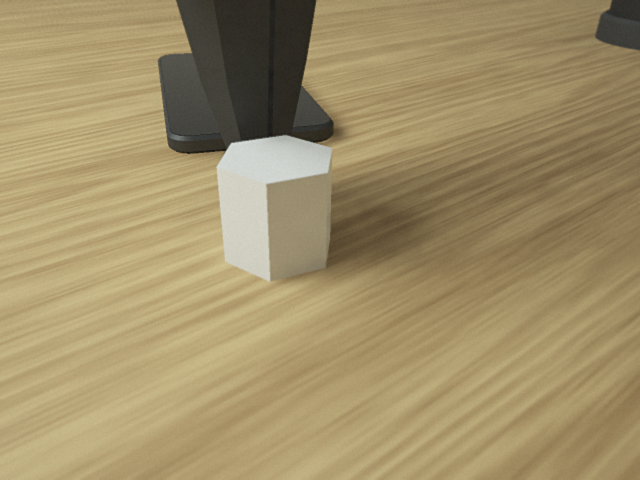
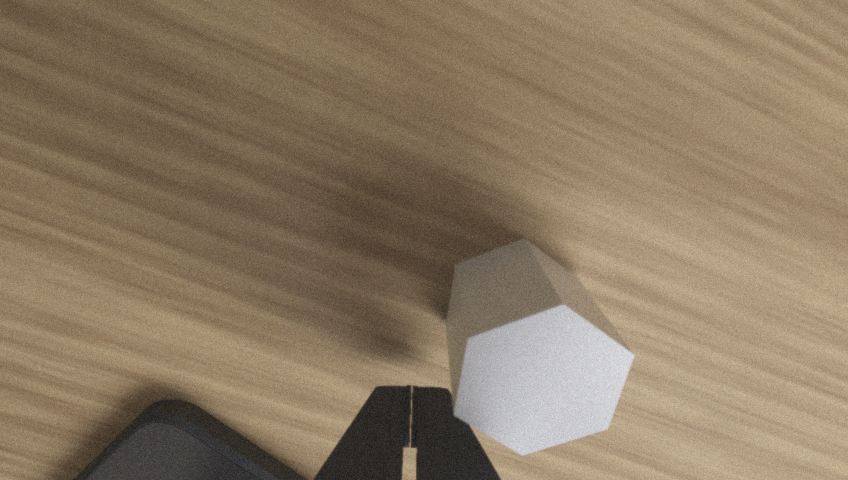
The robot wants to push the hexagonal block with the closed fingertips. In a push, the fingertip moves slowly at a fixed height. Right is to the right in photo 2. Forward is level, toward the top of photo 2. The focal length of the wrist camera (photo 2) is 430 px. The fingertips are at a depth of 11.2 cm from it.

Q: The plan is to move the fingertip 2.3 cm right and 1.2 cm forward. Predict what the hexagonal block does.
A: It slides, and turns counterclockwise by about 40° (seen from above).
